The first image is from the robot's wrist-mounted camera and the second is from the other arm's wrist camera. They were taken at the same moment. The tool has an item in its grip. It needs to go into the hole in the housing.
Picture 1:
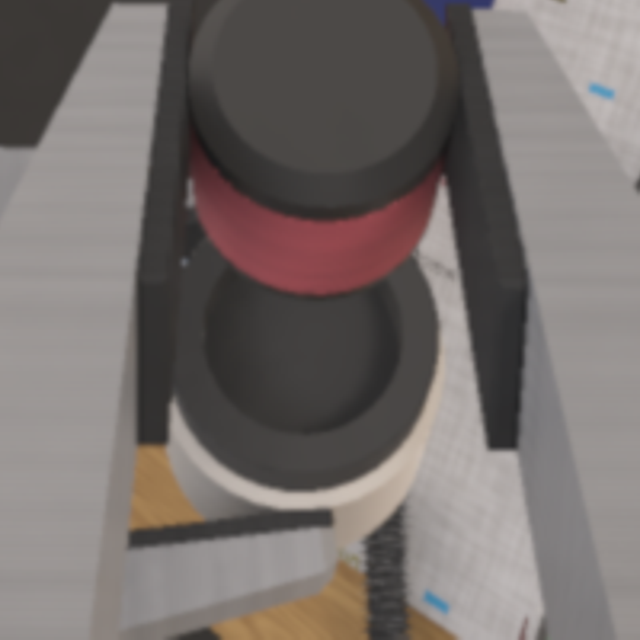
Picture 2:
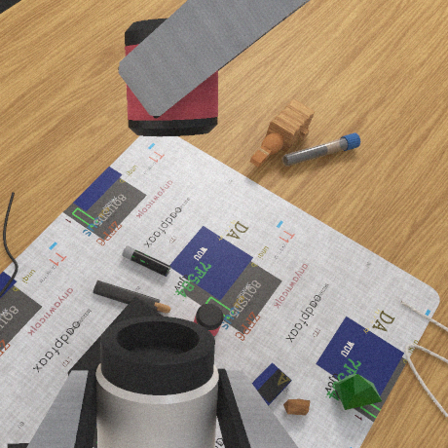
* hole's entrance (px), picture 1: (302, 330)
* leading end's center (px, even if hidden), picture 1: (313, 188)
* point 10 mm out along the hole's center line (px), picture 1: (305, 304)
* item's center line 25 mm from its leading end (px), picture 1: (324, 70)
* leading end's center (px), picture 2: (172, 133)
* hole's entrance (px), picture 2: (157, 337)
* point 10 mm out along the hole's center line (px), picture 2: (158, 304)
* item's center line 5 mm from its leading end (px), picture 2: (172, 112)
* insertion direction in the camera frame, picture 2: [0.00, 0.95, 0.32]
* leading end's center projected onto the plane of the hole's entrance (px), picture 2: (168, 338)
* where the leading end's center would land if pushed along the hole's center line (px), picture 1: (297, 357)
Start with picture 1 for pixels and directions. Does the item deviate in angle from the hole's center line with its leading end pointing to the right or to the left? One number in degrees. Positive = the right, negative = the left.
0
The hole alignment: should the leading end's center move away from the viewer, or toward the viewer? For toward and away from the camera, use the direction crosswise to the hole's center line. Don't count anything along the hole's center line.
away
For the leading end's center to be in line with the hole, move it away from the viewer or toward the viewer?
away
